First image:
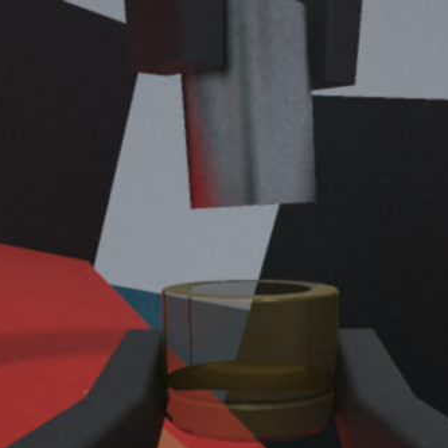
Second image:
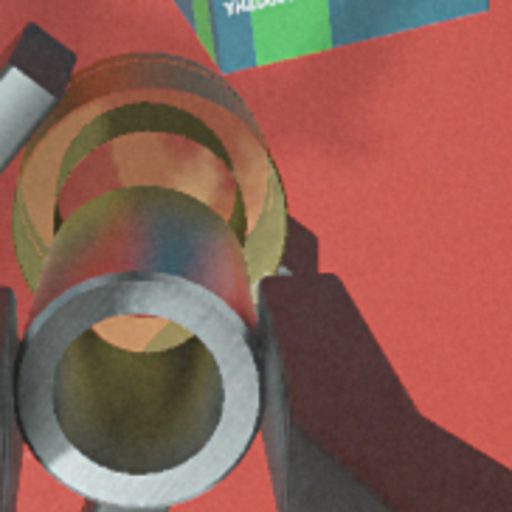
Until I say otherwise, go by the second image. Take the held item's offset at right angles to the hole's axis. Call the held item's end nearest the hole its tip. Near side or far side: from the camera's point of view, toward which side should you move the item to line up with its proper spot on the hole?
Near side

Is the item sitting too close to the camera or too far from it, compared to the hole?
Too far

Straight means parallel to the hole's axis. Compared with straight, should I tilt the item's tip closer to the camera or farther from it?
Closer to the camera.

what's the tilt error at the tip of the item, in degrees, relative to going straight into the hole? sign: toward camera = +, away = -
-2°

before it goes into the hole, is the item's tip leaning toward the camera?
no

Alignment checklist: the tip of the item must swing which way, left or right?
left

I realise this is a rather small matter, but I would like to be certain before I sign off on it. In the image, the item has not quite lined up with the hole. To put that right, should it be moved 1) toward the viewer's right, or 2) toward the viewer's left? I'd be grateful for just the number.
1

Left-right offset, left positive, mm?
1.1 mm
